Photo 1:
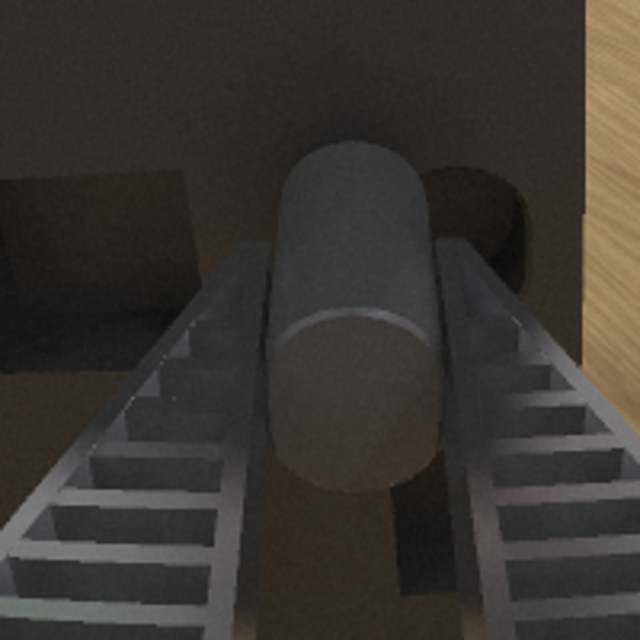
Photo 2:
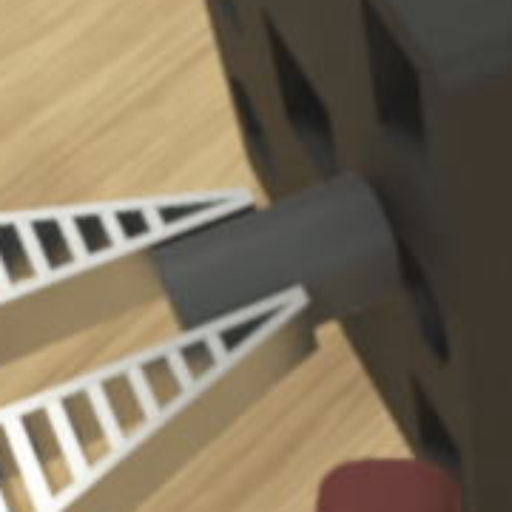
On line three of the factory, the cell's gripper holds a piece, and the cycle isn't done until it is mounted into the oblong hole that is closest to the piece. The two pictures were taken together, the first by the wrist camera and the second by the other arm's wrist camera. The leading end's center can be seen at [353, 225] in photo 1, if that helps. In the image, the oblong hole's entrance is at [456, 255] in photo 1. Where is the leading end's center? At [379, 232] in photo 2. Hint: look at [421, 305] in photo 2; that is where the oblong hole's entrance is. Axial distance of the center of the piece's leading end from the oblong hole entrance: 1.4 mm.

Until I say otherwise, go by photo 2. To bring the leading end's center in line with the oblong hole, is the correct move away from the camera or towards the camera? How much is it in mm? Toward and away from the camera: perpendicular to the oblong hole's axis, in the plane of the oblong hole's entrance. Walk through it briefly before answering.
Photo 2: leading end at [379, 232], oblong hole at [421, 305]
Photo 1: leading end at [353, 225], oblong hole at [456, 255]
Let g be the gap along the axis, d the offset away from photo 2's camera, and s the offset downward in photo 2
s ≈ -16.9 mm
In photo 2 it looks 1.8 mm out along the axis: 0.98 g + 0.2 d + 0.01 s = 1.8
In photo 1 it looks -14.5 mm across the axis (right is positive): -0.65 d + 0.76 s = -14.5
Solving: g = 1.5 mm, d = 2.5 mm
Answer: towards, 2.5 mm
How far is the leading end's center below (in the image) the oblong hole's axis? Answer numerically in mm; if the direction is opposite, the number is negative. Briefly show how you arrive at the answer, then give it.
Leading end at [379, 232], oblong hole at [421, 305]
Gap along the axis ≈ 1.4 mm
Pushed straight in, it lands at [386, 229]
Its miss has a component of 83.9 px up in the image
Scale that way ≈ 4.97 px/mm
Offset = 83.9 / 4.97 = 16.9 mm
Answer: -16.9
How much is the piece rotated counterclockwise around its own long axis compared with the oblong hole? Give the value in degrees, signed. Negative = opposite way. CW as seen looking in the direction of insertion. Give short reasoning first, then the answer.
Across its leading end, its midline runs from [358, 196] to [401, 270]
Matched to the oblong hole, that would run from [359, 198] to [401, 268]
So it's rolled about 4° clockwise
Answer: -4
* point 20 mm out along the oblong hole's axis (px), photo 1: [467, 331]
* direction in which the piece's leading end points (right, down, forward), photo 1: [-0.02, -0.39, 0.92]
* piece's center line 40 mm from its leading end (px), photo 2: [194, 309]
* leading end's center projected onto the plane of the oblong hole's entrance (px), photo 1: [353, 220]
